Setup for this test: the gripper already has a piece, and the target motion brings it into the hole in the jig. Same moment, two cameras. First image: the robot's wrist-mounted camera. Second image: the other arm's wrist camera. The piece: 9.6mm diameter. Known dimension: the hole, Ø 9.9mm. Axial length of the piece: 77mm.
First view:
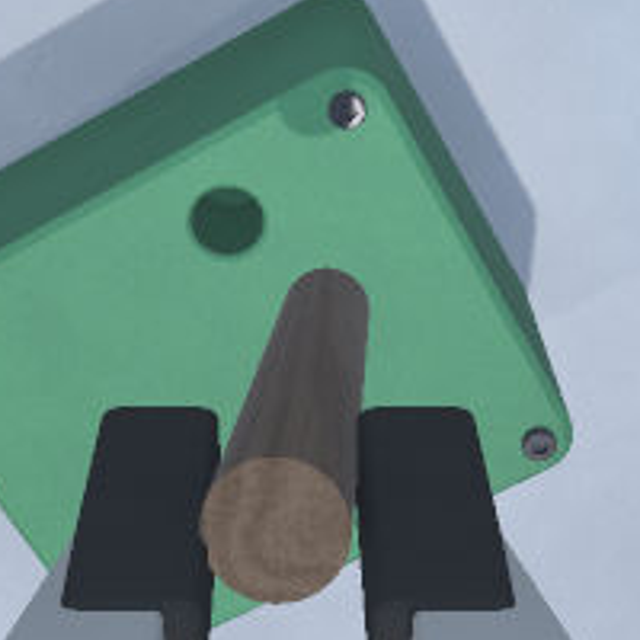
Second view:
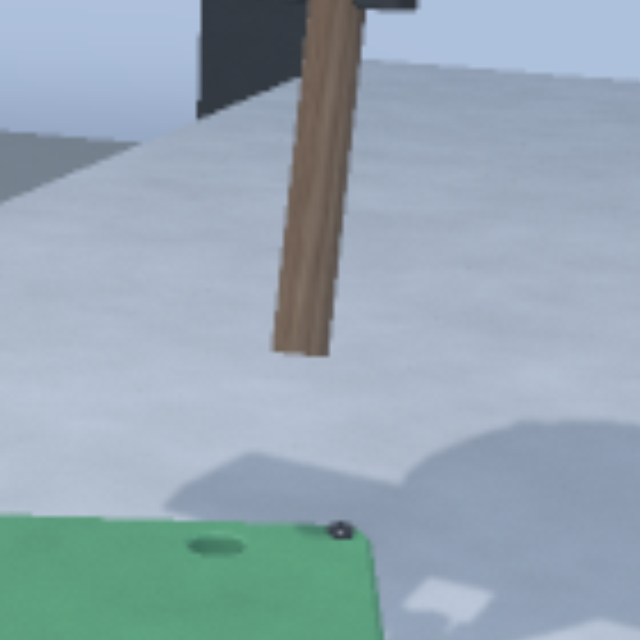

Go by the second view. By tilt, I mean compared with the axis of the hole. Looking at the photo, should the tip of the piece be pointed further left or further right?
It should be pointed further right.
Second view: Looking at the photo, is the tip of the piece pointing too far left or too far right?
It's pointing too far left.
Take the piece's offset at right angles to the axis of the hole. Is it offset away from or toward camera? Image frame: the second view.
Toward
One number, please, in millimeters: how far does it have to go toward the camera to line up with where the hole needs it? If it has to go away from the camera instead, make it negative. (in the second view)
-3.3 mm
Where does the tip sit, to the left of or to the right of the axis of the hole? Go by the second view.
Right
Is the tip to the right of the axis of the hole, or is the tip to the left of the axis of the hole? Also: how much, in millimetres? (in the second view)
Right, 12.5 mm
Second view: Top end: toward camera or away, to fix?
toward
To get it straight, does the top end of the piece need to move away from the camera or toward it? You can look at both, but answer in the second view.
Toward
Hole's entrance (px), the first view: (227, 223)
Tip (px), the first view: (326, 310)
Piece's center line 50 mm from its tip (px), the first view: (300, 422)
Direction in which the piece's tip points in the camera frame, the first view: [0.07, -0.17, 0.98]
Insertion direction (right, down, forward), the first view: [0.00, -0.40, 0.92]
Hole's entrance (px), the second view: (217, 543)
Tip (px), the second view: (299, 354)
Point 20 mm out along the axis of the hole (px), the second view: (221, 433)
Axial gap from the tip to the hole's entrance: 35.4 mm
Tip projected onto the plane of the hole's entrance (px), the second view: (289, 553)
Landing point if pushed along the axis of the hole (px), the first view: (320, 199)
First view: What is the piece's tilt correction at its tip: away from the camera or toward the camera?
The tip needs 14° toward the camera.
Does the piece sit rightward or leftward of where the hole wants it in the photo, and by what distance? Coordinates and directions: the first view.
Rightward, 12.3 mm
